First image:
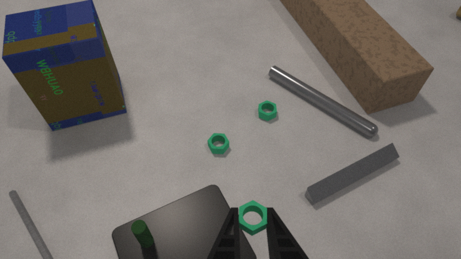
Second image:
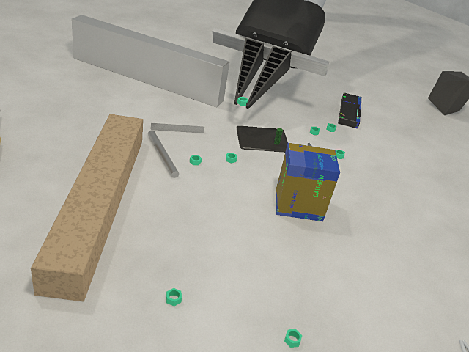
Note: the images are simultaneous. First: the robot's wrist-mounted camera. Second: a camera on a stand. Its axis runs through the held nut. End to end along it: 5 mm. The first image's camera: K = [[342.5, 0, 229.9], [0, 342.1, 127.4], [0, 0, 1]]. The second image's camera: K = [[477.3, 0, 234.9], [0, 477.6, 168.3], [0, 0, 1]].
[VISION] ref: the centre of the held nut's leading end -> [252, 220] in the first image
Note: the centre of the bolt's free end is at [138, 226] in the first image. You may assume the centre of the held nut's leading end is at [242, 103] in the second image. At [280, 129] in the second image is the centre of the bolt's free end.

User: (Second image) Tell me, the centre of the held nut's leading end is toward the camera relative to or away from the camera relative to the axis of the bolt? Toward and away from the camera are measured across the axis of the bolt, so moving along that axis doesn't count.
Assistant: Away
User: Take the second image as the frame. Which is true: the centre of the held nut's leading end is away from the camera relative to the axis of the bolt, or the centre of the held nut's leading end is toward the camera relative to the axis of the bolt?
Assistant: Away
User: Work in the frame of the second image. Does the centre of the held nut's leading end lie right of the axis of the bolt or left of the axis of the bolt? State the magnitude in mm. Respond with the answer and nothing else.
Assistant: Left, 42 mm
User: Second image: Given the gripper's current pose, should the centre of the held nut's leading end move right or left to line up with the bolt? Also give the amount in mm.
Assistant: Right, 42 mm
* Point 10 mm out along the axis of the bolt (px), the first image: [132, 216]
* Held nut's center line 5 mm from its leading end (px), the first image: [252, 215]
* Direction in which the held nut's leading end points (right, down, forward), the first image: [0.00, 0.60, 0.80]
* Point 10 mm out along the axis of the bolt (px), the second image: [282, 120]
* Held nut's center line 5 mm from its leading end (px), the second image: [243, 99]
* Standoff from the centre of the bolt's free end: 13 mm
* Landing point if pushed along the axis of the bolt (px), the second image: [240, 114]
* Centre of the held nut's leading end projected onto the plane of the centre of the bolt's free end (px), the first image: [250, 233]
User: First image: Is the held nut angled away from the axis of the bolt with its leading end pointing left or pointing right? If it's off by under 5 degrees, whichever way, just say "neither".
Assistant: neither
